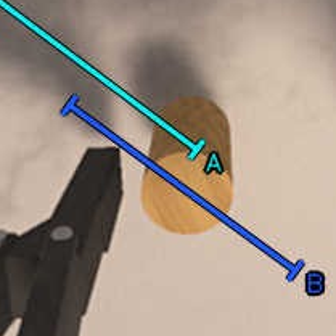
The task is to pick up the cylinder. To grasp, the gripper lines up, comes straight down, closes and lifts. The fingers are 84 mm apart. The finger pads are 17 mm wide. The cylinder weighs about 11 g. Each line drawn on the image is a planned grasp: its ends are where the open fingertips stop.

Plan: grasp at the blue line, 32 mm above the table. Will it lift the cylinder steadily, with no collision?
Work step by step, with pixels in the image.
Open fingertips: (69, 105) and (295, 270)
Way in: clear.
The fingers overlap it by 3 mm from their tips.
Width at the pads: 25 mm
Once gripped, the pads press on it head-on.
Weight: about 11 g
Center of mass: (189, 159), 1 mm horizontally from the middle of where it's gripped
The pads can hold that.
Answer: Yes.
